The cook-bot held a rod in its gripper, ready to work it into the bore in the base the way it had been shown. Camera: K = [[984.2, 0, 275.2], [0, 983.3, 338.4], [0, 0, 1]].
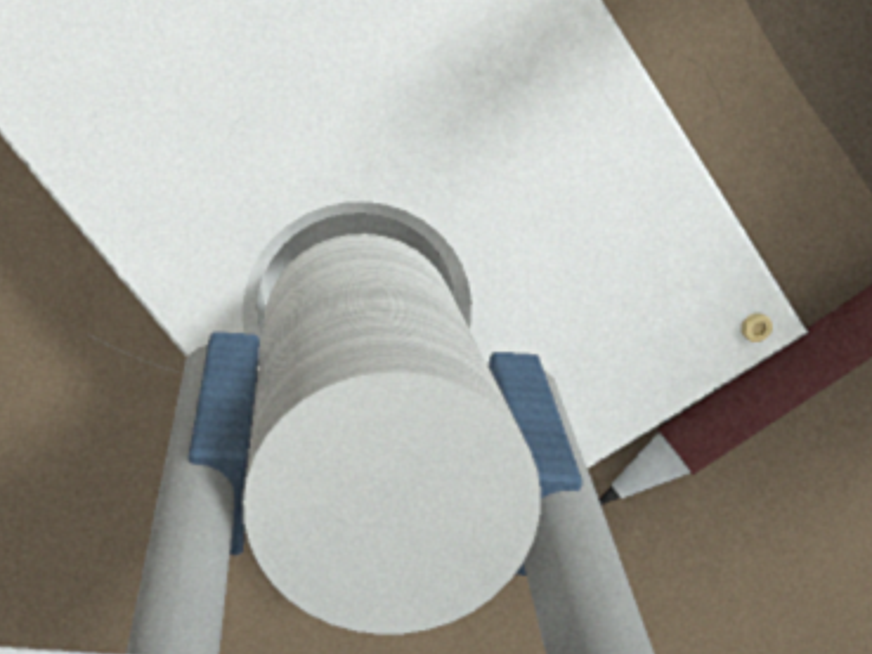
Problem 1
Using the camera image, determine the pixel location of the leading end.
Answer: [359, 327]
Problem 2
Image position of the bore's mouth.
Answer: [356, 314]
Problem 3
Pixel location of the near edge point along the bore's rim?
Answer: [338, 217]
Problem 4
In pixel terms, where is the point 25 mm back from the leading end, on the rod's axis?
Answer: [371, 398]
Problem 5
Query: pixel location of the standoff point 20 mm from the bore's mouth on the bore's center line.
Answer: [365, 364]
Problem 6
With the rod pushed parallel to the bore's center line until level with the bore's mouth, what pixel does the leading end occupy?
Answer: [356, 314]
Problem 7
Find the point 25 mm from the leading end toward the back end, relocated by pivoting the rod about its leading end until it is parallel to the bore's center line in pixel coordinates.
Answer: [372, 398]
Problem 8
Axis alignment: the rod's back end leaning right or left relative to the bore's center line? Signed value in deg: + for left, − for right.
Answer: 0
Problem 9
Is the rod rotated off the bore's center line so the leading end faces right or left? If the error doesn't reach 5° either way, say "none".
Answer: none
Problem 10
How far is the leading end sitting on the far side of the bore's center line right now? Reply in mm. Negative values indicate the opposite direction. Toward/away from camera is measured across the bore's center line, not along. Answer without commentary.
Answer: 0.0
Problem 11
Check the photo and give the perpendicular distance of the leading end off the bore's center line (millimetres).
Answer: 0.0
